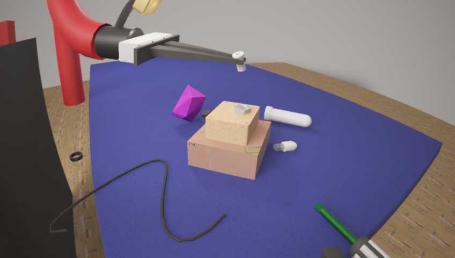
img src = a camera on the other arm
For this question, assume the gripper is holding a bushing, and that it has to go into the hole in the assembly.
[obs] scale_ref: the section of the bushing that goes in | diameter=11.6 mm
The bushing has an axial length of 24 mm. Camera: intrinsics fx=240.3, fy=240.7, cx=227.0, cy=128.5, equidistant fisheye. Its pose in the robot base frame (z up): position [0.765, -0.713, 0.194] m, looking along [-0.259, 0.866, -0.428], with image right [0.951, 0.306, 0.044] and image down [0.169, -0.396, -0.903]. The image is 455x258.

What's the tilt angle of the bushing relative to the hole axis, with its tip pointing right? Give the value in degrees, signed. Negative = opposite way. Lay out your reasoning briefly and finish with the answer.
Tip at (241, 69)
20 mm back along its center line: (238, 56)
If it were straight, that would be at (242, 55)
The difference has a component of 4.0 px left
At about 0.75 px/mm, that's 4.0 / 0.75 = 5.3 mm
Its tail end leans asin(5.3 / 20) = 15° that way, so its tip points right
So: 15

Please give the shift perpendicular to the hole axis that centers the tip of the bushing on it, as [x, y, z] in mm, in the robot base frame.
[3.2, 0.1, 0.0]

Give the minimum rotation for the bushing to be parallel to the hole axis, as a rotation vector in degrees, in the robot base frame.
[-20, 11, 0]

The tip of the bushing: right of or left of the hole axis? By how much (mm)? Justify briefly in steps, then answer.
Tip at (241, 69), hole at (241, 107)
Gap along the axis ≈ 54.9 mm
Pushed straight in, it lands at (239, 106)
Its miss has a component of 2.2 px left
Scale that way ≈ 0.69 px/mm
Offset = 2.2 / 0.69 = 3.2 mm
So: left, 3.2 mm

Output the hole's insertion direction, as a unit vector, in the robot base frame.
[0.00, 0.00, -1.00]

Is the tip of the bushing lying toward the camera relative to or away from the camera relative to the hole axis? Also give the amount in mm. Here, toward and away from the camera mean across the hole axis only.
Unclear from this view: somewhere between 9.0 mm toward and 9.0 mm away. I'd look again from closer, or from another side.
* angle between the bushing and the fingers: 72°
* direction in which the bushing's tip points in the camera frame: [0.25, 0.73, 0.64]
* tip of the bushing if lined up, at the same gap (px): (244, 69)
